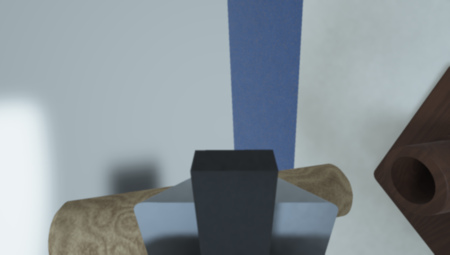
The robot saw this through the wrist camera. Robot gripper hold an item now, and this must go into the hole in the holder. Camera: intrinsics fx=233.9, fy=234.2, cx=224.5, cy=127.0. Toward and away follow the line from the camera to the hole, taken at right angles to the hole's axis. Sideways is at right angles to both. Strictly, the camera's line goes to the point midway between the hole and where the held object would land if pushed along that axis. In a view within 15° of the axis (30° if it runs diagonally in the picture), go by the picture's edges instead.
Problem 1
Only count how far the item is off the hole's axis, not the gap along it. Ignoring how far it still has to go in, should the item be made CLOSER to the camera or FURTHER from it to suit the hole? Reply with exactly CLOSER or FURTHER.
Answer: FURTHER
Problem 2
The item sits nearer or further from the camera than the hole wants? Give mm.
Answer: Nearer, 3.9 mm.
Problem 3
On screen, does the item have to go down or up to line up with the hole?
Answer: Down
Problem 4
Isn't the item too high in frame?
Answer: Yes
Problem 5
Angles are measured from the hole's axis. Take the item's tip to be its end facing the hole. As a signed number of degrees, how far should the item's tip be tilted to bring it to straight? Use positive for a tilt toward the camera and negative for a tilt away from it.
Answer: +5°
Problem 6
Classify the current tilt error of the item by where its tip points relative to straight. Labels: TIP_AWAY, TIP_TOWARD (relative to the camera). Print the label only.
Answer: TIP_AWAY
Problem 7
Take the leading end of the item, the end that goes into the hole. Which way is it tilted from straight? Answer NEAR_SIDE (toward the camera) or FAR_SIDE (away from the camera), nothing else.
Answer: FAR_SIDE
